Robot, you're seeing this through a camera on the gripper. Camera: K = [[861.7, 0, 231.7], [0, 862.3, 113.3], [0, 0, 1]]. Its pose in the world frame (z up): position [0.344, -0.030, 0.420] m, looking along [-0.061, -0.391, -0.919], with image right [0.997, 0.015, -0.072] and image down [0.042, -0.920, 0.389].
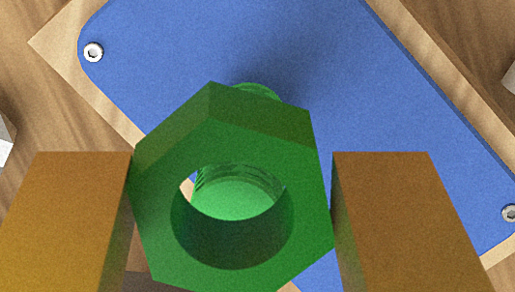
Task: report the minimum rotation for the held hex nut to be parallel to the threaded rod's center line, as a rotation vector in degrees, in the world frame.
[0, -4, 0]
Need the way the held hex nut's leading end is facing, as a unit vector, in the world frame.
[-0.07, 0.00, -1.00]
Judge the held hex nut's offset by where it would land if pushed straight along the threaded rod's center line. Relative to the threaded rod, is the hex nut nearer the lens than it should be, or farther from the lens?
Nearer
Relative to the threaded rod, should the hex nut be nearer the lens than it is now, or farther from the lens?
Farther
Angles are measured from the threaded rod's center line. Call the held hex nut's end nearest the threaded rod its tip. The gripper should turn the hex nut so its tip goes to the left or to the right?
So the tip goes to the right.
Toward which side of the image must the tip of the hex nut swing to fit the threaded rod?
Right
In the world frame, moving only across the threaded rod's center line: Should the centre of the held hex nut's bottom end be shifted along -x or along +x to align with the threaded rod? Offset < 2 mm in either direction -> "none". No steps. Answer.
none
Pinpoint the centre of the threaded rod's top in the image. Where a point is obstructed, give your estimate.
x=234, y=220
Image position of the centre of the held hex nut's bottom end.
x=232, y=171
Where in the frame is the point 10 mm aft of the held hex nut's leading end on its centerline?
x=232, y=204
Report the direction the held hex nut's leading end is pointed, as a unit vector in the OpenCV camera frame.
[0.00, -0.39, 0.92]
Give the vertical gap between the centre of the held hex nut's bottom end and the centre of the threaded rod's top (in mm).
8
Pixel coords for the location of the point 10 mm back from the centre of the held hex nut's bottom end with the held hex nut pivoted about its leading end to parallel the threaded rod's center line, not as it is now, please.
x=227, y=204
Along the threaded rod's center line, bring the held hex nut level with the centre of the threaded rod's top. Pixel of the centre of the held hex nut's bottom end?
x=236, y=148
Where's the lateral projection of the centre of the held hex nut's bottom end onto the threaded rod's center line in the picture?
x=231, y=246
